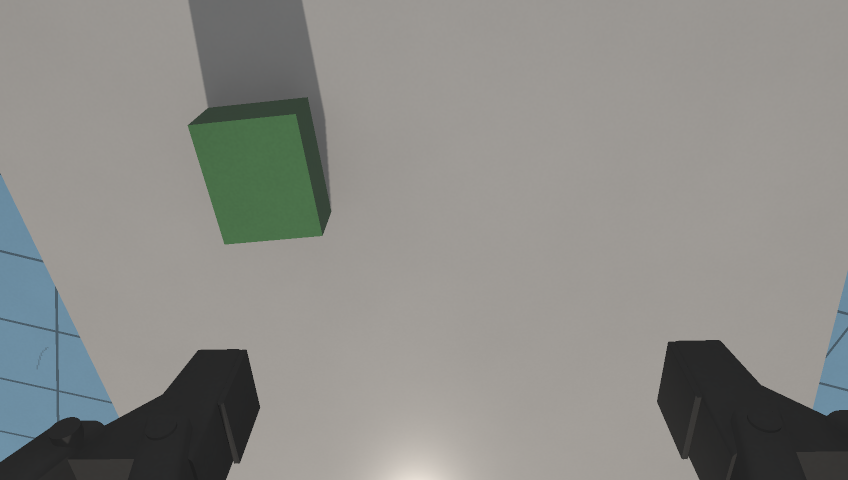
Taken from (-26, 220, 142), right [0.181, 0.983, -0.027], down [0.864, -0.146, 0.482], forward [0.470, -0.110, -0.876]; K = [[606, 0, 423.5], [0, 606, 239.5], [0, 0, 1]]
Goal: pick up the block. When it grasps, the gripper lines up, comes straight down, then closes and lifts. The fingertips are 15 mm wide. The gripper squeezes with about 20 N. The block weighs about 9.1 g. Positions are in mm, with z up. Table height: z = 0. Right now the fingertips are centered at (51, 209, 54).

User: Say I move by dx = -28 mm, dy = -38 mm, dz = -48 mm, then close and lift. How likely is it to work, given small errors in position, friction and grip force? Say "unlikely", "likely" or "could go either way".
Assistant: likely
